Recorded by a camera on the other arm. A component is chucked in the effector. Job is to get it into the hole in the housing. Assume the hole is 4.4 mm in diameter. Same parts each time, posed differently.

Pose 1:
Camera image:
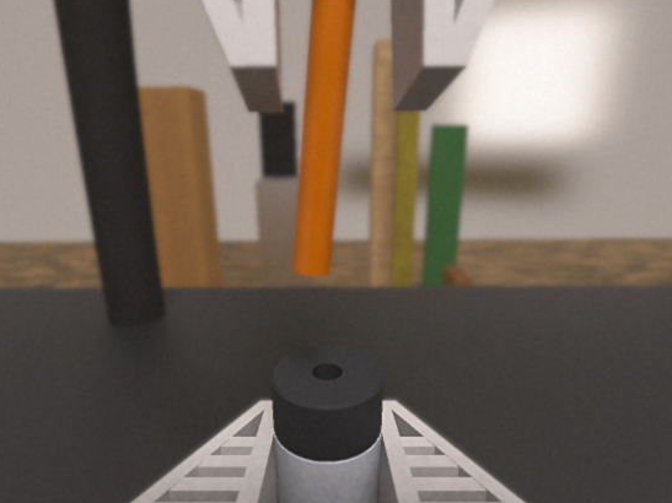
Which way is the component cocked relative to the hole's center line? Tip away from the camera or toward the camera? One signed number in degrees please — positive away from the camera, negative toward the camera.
-5
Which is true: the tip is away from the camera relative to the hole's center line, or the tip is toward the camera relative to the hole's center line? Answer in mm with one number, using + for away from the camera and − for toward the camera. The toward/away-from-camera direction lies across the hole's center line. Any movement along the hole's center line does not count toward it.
-9
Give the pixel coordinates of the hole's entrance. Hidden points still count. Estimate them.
(327, 371)
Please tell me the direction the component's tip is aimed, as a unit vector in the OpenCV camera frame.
[-0.09, 0.96, 0.27]

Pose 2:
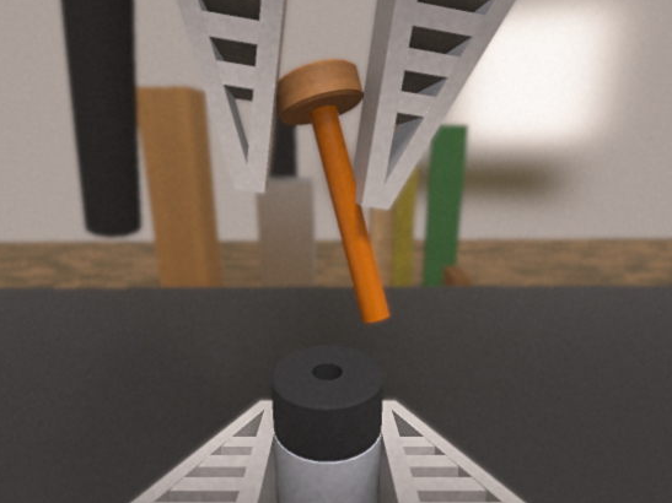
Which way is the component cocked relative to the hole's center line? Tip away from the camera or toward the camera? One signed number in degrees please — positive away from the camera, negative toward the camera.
-15
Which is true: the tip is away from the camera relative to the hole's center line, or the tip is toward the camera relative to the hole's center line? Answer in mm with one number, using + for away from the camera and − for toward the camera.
+6
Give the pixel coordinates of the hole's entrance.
(327, 371)
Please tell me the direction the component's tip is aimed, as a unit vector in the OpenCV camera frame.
[0.25, 0.96, 0.08]

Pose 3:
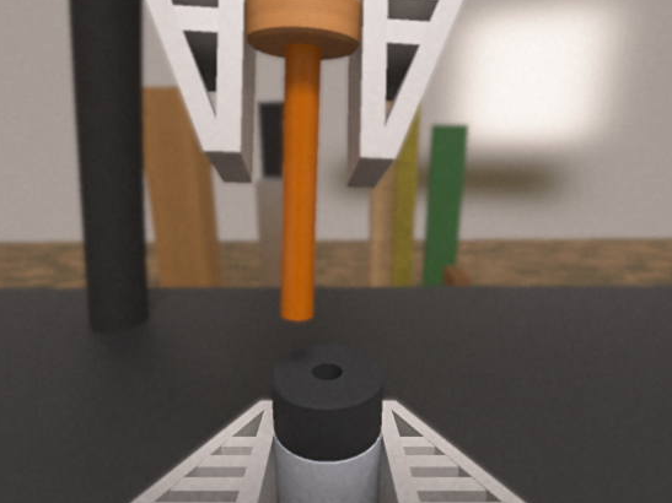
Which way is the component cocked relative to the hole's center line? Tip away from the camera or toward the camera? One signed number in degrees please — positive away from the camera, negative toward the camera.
-7
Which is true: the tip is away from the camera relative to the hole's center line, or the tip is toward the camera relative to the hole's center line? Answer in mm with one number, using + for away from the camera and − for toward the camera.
-3
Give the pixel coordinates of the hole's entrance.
(327, 371)
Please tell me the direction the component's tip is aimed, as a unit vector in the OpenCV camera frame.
[-0.04, 0.97, 0.25]

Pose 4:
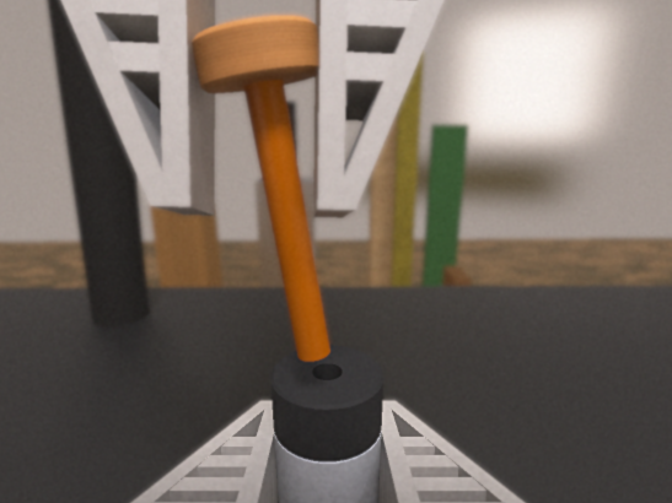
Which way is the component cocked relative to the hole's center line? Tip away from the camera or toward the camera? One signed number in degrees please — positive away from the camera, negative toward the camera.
-2
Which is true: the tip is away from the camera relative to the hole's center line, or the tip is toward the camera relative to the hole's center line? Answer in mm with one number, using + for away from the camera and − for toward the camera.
-6
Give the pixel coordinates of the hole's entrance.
(327, 371)
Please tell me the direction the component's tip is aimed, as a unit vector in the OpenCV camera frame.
[0.16, 0.93, 0.32]

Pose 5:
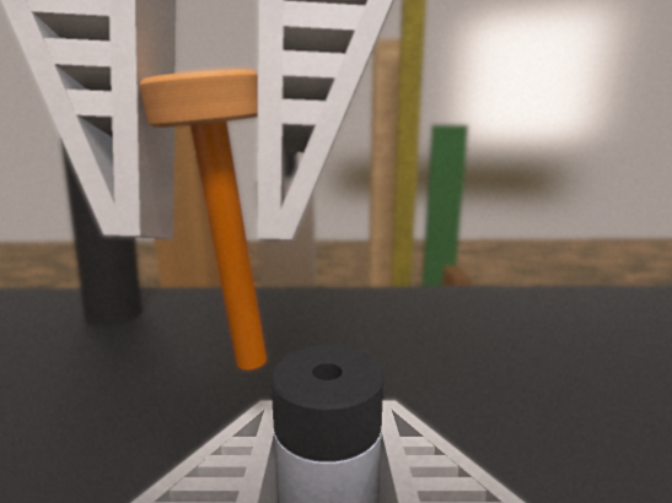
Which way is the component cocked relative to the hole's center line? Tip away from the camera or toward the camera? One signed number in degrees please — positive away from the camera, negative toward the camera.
+1
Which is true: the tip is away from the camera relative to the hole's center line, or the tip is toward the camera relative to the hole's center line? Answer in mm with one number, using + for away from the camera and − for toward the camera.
0
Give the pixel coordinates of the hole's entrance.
(327, 371)
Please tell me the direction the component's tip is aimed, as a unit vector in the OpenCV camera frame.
[0.09, 0.92, 0.39]
